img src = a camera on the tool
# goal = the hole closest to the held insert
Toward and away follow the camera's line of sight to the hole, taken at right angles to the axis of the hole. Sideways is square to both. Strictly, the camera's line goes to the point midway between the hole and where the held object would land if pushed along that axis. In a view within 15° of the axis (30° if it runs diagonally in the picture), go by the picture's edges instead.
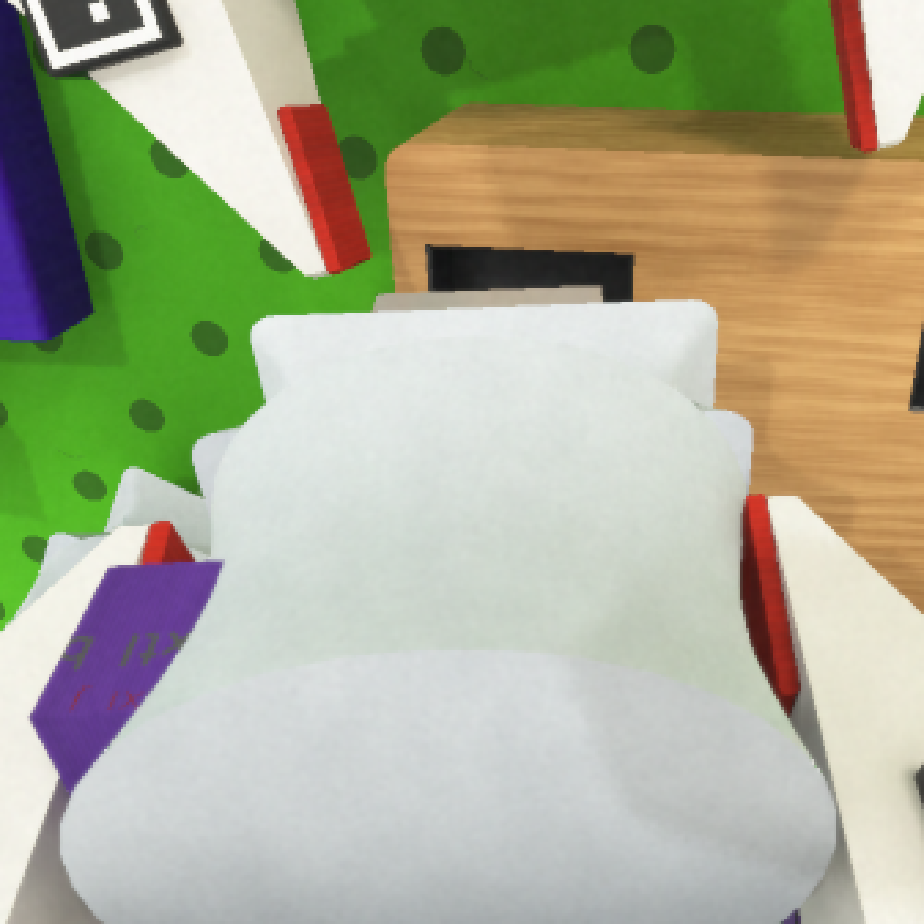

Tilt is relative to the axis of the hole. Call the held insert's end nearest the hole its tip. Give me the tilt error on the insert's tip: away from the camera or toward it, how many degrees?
Toward the camera, 2°
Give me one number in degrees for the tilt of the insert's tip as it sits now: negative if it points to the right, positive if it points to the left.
+12°
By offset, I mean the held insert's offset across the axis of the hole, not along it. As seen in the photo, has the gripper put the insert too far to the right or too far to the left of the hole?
It has put it too far to the left.
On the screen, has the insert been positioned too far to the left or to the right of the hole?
It has been positioned too far to the left.
